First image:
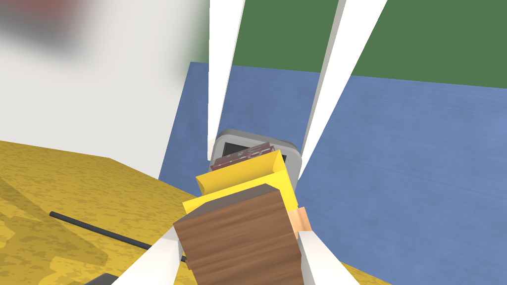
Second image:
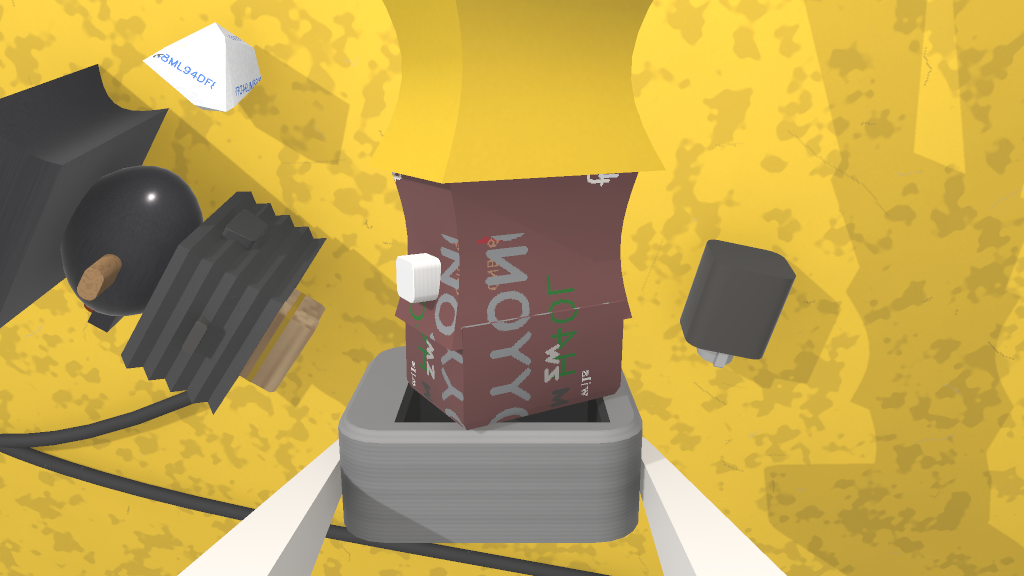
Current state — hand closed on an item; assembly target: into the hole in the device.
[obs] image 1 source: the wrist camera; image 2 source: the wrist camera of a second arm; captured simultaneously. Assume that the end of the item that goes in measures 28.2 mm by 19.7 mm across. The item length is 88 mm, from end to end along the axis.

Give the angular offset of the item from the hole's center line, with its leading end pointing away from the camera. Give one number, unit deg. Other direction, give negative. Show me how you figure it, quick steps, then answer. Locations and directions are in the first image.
If it were straight, the item would be seen about 16° from end-on
It's seen about 16° from end-on
Its tail end leans 16 - 16 = 0°
Answer: 0
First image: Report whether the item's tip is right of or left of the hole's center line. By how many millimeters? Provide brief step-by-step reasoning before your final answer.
Leading end at [248, 167], hole at [250, 170]
Gap along the axis ≈ 0.9 mm
Pushed straight in, it lands at [248, 166]
Its miss has a component of 2.3 px left
Scale that way ≈ 1.95 px/mm
Offset = 2.3 / 1.95 = 1.2 mm
Answer: 1.2 mm left
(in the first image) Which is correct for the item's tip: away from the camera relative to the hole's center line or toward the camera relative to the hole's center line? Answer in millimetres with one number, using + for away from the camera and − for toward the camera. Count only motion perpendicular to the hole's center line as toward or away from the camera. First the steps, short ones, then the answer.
The first image: leading end at [248, 167], hole at [250, 170]
The second image: leading end at [512, 390], hole at [503, 392]
Let g be the gap along the axis, d the offset away from the first image's camera, and s the offset to the right in the first image
s ≈ -1.2 mm
In the first image it looks -1.6 mm out along the axis: 0.29 g + 0.96 d + 0.01 s = -1.6
In the second image it looks 0.2 mm out along the axis: 0.93 g + 0.37 d - 0.07 s = 0.2
Solving: g = 0.9 mm, d = -1.9 mm
Answer: -1.9
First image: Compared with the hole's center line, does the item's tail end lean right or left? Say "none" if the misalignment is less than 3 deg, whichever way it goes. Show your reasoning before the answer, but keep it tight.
Leading end at [248, 167]
50 mm back along its center line: [246, 203]
If it were straight, that would be at [247, 203]
The difference has a component of 1.1 px left
At about 2.62 px/mm, that's 1.1 / 2.62 = 0.4 mm
Its tail end leans asin(0.4 / 50) = 0° that way
Answer: none
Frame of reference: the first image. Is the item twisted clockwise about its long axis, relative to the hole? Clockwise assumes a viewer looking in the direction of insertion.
No
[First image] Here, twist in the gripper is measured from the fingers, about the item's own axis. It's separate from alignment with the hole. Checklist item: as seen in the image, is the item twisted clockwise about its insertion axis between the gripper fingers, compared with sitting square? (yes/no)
No
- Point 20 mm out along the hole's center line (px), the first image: [250, 183]
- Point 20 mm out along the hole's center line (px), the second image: [502, 273]
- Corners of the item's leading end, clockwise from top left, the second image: [412, 387], [549, 359], [614, 394], [466, 430]
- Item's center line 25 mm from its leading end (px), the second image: [514, 237]
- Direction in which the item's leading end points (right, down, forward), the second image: [-0.01, 0.97, 0.25]
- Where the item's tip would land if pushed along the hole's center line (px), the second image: [512, 396]
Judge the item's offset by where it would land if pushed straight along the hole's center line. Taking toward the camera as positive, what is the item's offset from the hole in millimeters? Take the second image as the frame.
1.7 mm
